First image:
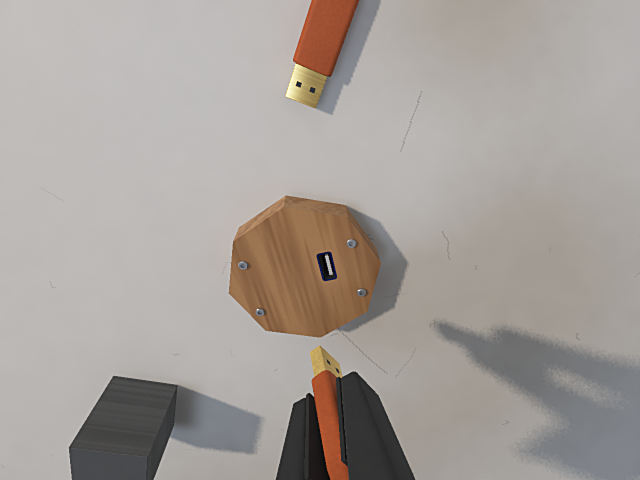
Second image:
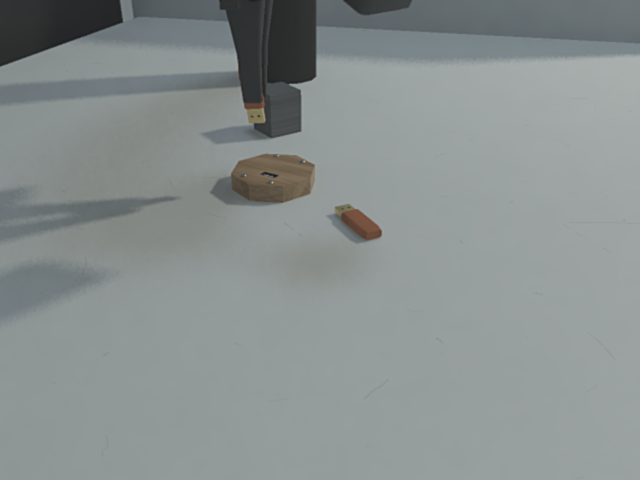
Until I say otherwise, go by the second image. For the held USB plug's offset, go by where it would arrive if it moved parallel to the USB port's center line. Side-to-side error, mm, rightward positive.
-7.6 mm
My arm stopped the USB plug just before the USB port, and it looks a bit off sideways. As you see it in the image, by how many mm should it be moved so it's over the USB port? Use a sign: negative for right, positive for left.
-7.6 mm
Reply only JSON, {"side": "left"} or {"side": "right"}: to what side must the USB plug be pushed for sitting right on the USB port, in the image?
{"side": "right"}
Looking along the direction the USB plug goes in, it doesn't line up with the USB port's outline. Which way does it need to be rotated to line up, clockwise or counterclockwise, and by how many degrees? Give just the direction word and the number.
clockwise 24
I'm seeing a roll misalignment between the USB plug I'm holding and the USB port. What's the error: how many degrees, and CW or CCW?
24° CCW
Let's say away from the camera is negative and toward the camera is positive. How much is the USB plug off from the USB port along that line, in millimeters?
-11.1 mm
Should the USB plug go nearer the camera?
Yes
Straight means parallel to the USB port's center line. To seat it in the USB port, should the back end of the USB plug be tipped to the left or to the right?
right
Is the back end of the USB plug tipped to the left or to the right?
left
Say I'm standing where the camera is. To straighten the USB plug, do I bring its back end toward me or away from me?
Away
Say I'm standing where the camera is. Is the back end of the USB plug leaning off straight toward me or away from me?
Toward
